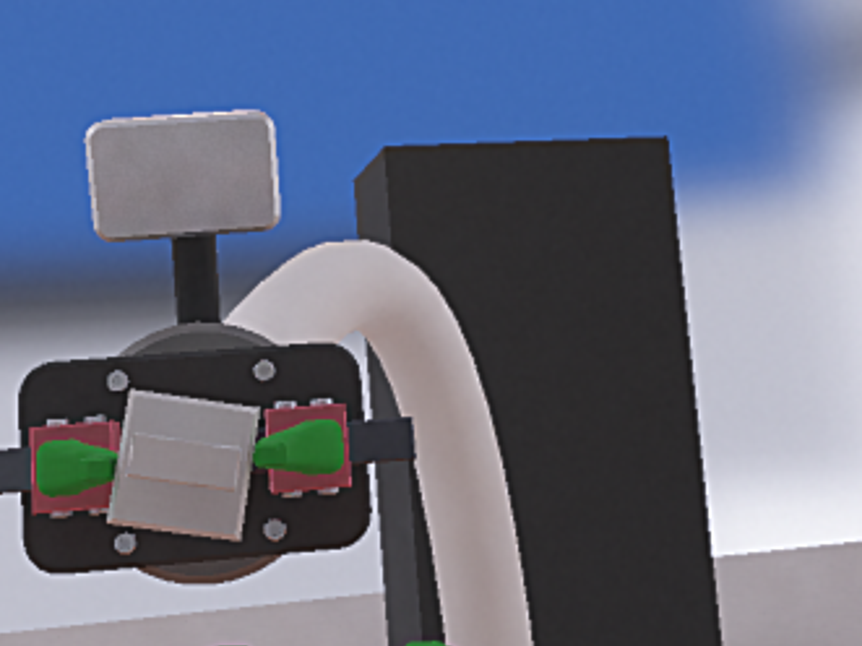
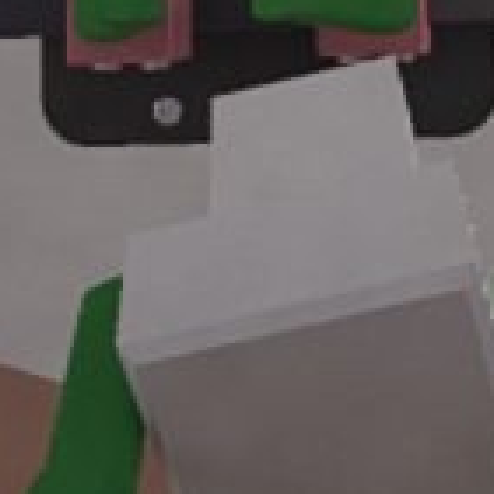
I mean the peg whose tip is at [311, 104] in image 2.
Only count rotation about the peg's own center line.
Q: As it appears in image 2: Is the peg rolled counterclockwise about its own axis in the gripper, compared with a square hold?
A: yes
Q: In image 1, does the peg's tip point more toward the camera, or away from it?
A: toward
